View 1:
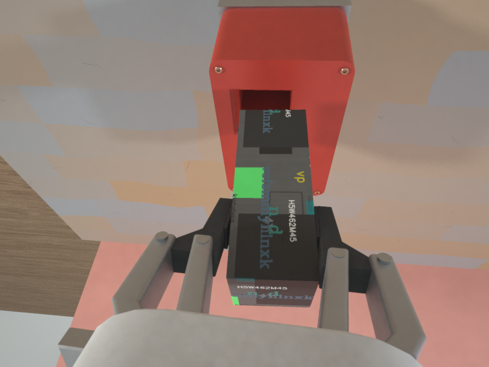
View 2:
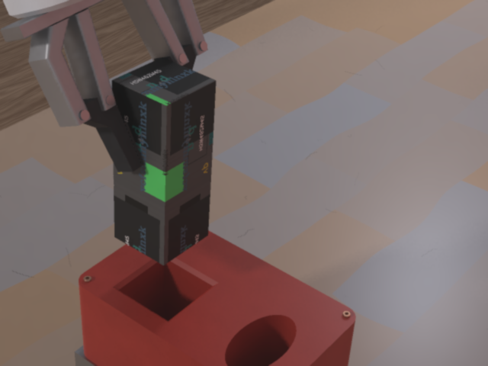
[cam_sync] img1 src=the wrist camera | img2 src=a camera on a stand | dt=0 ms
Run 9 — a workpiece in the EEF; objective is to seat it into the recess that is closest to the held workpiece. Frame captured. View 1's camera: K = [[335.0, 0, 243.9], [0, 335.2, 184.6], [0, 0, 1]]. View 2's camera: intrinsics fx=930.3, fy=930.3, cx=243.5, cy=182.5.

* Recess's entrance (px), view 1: x=262, y=114
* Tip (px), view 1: x=272, y=132
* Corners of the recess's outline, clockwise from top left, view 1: x=232, y=91, x=292, y=92, x=289, y=134, x=237, y=133
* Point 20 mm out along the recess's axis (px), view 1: x=260, y=139
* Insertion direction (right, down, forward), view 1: [0.09, -0.82, 0.56]
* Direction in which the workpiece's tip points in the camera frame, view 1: [0.05, -0.81, 0.58]
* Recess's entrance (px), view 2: x=165, y=285
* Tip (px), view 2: x=161, y=236
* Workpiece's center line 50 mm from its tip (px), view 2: x=163, y=150
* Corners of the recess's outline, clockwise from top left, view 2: x=118, y=287, x=163, y=254, x=213, y=283, x=168, y=318
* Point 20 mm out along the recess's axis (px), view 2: x=165, y=254
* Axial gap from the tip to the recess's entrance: 22.6 mm
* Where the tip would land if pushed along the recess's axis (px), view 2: x=161, y=271
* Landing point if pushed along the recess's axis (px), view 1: x=273, y=103
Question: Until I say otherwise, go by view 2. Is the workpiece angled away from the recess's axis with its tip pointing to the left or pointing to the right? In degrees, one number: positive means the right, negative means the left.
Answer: -1
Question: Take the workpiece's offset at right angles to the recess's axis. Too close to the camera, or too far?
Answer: Too far.
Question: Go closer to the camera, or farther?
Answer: Closer.
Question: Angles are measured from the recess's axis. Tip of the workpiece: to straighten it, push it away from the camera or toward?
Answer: Away
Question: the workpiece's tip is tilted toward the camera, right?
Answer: yes
